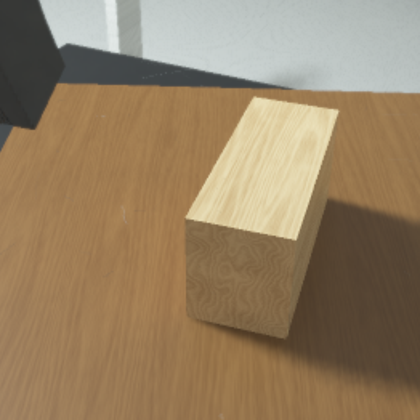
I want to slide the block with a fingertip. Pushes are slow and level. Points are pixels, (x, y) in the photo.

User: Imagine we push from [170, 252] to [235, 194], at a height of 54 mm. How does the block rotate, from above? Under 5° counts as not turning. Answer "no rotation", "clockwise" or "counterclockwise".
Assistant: no rotation
